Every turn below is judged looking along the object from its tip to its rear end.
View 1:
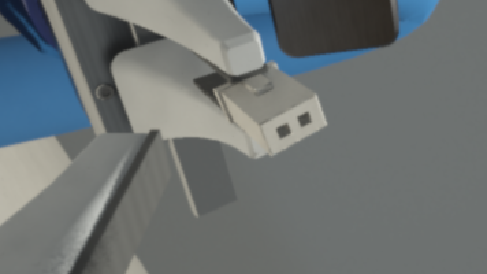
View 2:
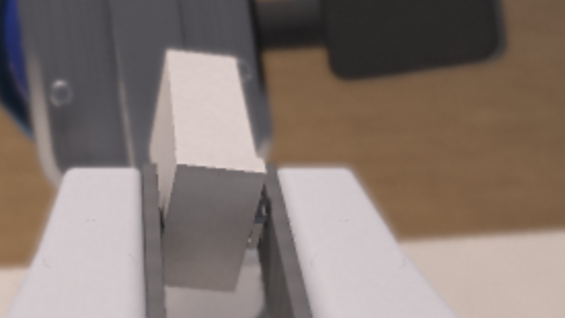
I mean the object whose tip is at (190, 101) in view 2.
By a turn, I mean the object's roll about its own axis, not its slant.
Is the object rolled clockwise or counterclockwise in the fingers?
Counterclockwise
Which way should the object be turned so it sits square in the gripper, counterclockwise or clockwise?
Clockwise
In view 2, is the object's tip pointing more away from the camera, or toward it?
Away
